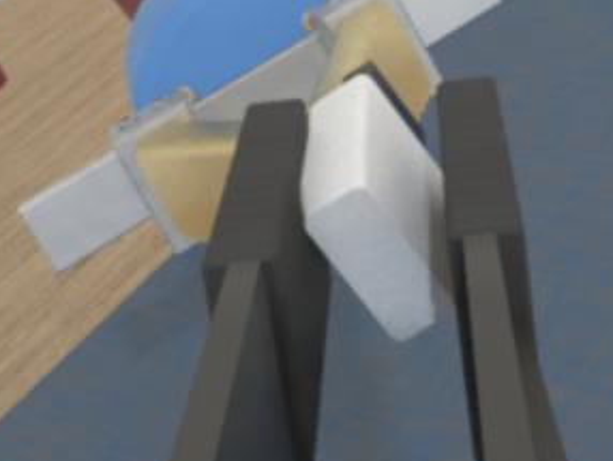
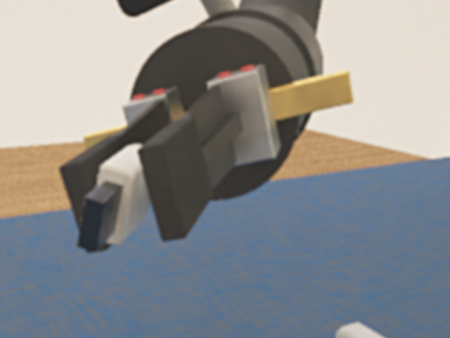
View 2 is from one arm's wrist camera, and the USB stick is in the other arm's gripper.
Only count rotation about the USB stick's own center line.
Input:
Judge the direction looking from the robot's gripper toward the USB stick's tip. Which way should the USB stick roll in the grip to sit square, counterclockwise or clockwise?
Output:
clockwise
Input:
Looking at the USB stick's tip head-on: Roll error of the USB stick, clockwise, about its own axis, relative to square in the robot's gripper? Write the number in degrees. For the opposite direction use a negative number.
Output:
27.9
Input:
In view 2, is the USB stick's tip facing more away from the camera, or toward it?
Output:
toward
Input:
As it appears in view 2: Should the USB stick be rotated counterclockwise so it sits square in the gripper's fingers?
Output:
yes
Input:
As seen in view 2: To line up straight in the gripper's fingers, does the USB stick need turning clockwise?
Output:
no
